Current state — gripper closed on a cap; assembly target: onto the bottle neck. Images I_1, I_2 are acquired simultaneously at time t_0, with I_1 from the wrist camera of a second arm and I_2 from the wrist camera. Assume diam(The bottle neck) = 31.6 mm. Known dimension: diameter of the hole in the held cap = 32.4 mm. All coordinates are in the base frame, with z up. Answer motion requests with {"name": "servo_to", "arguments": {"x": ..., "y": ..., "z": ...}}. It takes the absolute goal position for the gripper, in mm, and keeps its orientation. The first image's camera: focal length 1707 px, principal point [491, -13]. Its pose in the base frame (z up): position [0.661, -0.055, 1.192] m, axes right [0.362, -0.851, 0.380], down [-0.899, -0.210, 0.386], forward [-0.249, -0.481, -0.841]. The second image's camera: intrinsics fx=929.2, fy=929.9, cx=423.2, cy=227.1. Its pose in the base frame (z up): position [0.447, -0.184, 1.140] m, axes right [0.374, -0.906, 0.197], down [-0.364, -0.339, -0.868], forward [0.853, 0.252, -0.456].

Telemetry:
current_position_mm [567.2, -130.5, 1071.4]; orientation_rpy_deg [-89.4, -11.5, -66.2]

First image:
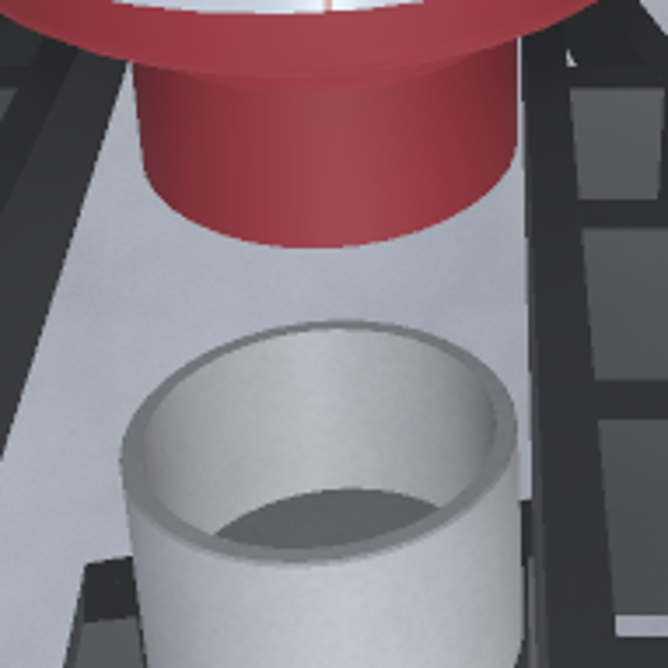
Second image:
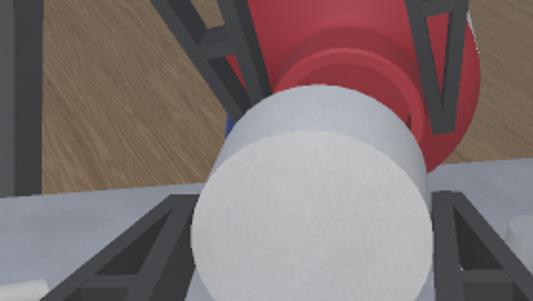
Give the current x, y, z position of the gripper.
[567.2, -130.5, 1071.4]
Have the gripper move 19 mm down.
{"name": "servo_to", "arguments": {"x": 567.2, "y": -130.5, "z": 1052.4}}
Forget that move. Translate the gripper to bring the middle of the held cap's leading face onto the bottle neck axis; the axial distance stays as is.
{"name": "servo_to", "arguments": {"x": 568.4, "y": -133.1, "z": 1070.7}}
